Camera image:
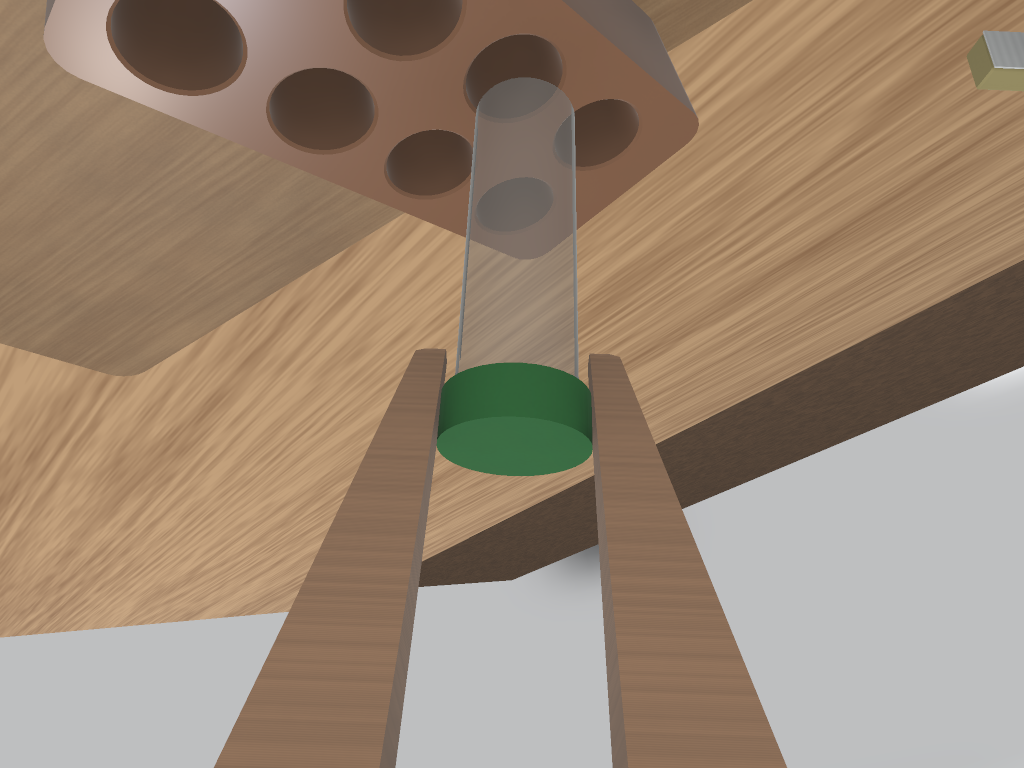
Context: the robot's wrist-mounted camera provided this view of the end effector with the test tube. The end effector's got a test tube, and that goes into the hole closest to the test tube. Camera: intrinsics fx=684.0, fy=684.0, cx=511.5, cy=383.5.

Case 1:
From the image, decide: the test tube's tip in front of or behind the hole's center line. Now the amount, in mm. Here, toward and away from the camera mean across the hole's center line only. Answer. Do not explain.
In front, 0.4 mm
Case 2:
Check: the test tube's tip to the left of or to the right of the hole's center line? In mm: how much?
Left, 0.4 mm
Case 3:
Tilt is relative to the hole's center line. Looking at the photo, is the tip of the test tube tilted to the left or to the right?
To the right.
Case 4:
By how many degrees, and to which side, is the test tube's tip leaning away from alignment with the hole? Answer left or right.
14 degrees, right
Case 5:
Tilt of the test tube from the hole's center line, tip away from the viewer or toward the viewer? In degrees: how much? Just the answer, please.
Away, 6°
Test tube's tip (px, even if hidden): (525, 117)
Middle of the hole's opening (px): (515, 81)
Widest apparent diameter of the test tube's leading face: 88 px
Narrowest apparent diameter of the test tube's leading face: 71 px
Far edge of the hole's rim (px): (526, 116)
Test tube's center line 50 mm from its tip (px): (520, 262)
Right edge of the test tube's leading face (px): (568, 108)
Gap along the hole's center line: 14.4 mm
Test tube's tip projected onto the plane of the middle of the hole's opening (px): (513, 80)
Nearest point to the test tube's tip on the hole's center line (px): (527, 117)
